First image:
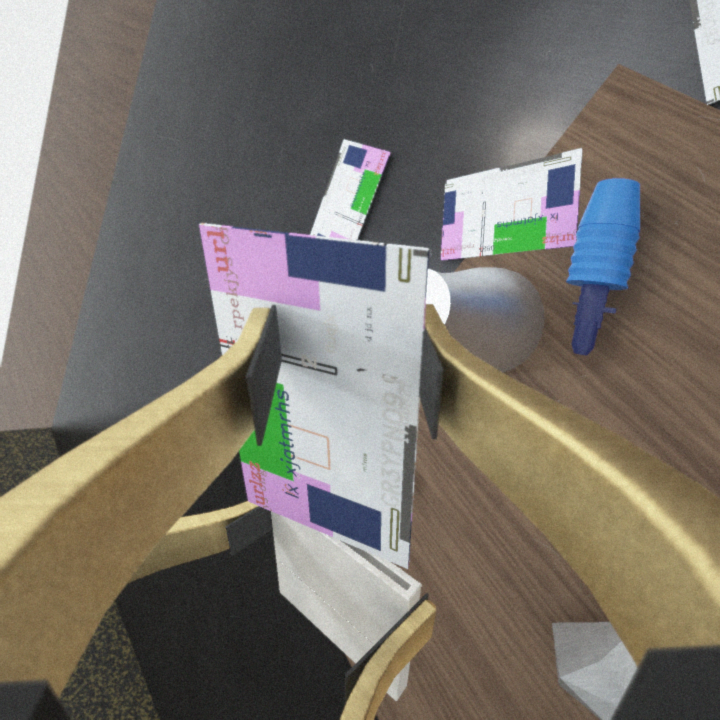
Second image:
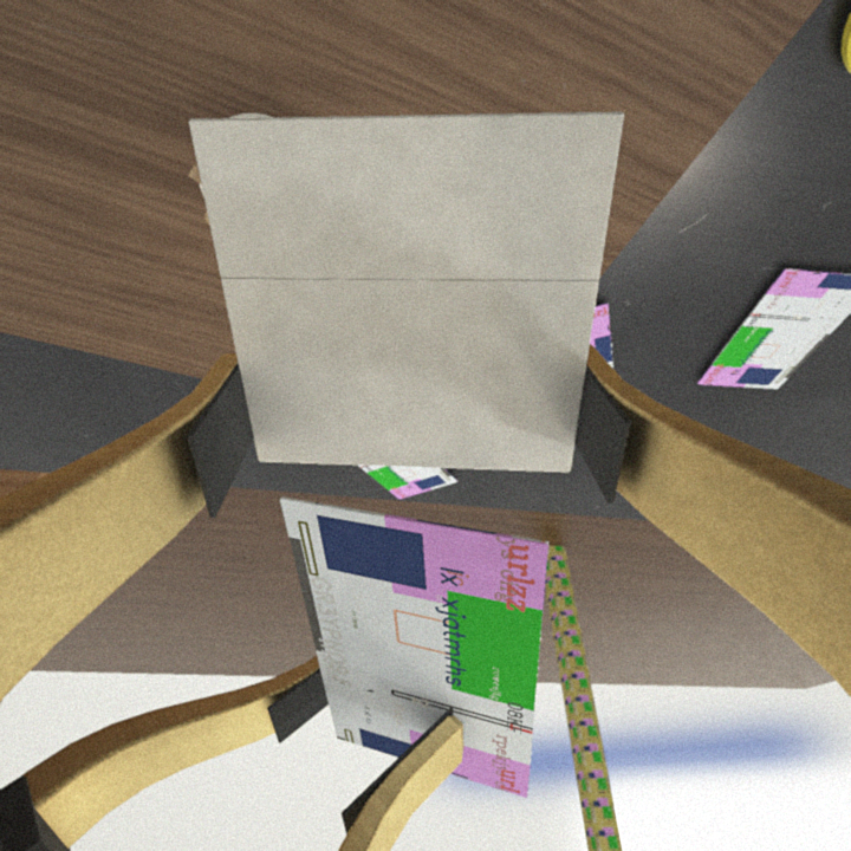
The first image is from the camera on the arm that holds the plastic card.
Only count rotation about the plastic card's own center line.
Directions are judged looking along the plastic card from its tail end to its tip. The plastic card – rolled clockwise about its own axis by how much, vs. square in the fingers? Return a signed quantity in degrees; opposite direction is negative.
29

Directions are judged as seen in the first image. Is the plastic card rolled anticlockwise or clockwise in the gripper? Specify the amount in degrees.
clockwise, 29°
